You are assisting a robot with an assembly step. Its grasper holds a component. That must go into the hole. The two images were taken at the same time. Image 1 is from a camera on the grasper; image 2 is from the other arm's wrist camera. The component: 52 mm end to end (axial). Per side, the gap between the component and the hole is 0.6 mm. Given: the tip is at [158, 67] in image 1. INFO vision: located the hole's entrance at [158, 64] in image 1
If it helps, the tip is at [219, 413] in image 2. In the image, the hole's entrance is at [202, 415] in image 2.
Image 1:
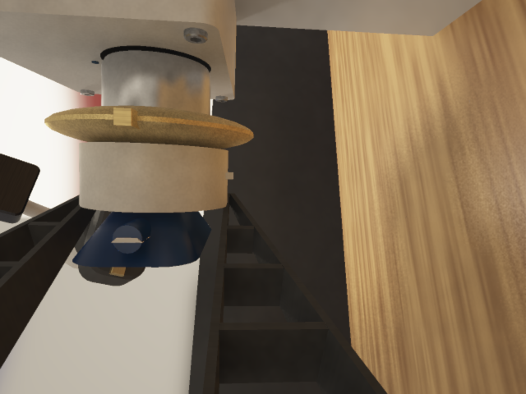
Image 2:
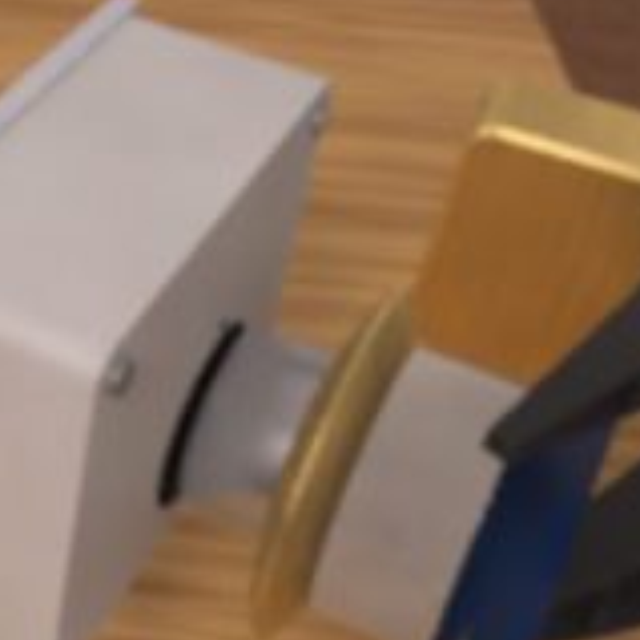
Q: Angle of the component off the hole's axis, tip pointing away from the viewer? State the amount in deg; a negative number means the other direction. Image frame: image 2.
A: 0
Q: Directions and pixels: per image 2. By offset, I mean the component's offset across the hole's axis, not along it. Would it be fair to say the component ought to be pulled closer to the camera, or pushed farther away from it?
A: pulled
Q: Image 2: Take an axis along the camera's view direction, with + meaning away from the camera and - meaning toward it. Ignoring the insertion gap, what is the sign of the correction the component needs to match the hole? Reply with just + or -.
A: -
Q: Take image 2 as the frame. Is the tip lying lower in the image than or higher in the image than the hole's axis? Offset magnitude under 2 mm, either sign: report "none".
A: none
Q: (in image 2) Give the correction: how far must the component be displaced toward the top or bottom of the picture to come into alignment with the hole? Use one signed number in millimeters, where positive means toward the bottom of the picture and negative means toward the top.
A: +1.4 mm
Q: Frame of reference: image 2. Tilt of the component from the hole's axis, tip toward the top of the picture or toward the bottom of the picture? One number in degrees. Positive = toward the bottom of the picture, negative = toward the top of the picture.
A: 0
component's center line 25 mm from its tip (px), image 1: [158, 152]
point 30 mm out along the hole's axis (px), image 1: [157, 162]
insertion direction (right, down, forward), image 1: [0.03, -1.00, -0.08]
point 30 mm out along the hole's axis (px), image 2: [389, 498]
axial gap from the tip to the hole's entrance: 1.8 mm
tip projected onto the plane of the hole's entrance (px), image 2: [209, 408]
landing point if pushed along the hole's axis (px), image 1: [158, 61]
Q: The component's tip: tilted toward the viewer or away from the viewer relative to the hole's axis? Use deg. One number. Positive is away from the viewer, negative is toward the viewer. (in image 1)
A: 0
